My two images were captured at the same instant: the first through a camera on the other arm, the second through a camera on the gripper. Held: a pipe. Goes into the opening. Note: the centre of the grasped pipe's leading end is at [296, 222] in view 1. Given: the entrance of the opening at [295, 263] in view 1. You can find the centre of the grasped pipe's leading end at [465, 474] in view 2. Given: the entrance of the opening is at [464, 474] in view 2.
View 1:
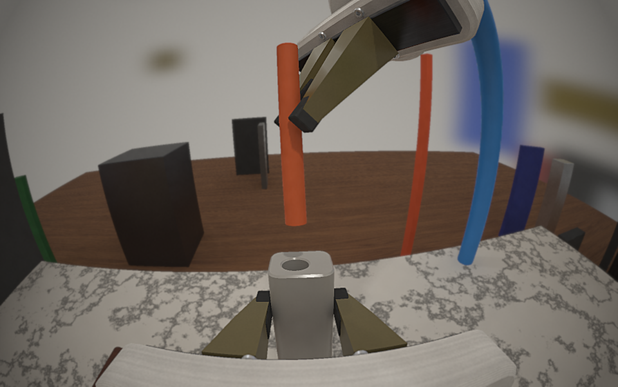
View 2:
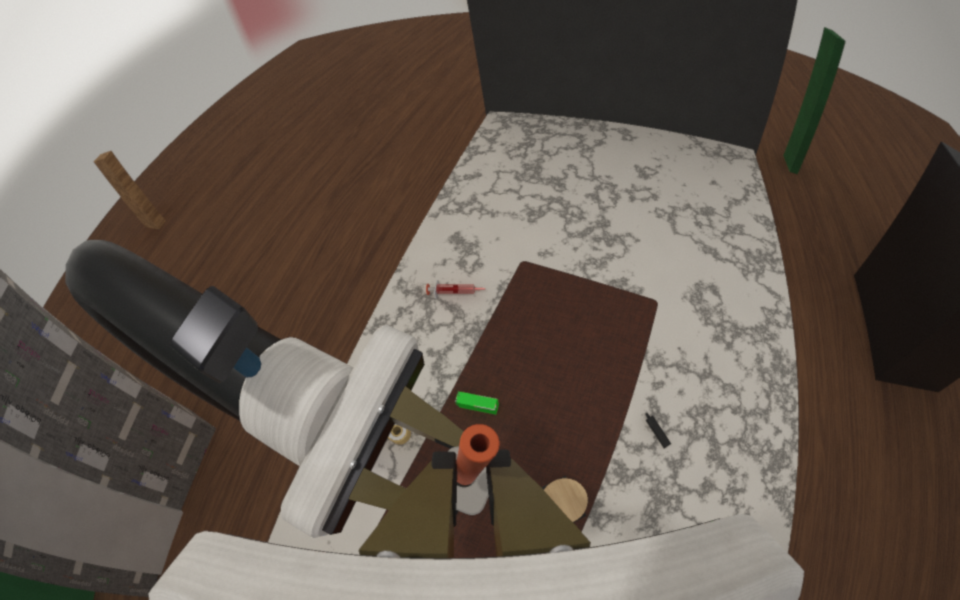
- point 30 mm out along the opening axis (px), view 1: [292, 202]
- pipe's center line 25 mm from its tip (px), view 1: [292, 167]
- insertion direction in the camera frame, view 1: [0.02, 0.98, 0.18]
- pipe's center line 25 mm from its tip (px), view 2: [468, 468]
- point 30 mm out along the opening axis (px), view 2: [464, 468]
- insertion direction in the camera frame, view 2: [-0.04, 0.50, 0.86]
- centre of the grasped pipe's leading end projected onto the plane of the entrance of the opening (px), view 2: [465, 477]
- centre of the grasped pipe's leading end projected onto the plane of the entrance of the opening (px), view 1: [297, 262]
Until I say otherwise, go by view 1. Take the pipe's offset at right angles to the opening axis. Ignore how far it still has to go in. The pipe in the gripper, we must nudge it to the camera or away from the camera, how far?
To the camera, 1.0 mm.
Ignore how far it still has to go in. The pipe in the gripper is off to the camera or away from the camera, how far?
Away from the camera, 1.0 mm.
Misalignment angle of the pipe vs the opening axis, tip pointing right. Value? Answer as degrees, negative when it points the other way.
1
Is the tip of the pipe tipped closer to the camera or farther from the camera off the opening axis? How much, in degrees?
2 degrees closer
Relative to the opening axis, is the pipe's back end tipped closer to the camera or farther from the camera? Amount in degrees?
2 degrees farther
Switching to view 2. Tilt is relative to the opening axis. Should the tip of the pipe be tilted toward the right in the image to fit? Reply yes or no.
yes
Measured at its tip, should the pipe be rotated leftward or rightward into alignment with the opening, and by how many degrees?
Rightward, 2°
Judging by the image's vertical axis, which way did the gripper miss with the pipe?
Down
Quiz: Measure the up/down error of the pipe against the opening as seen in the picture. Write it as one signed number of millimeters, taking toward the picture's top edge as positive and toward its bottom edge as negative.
-1.5 mm
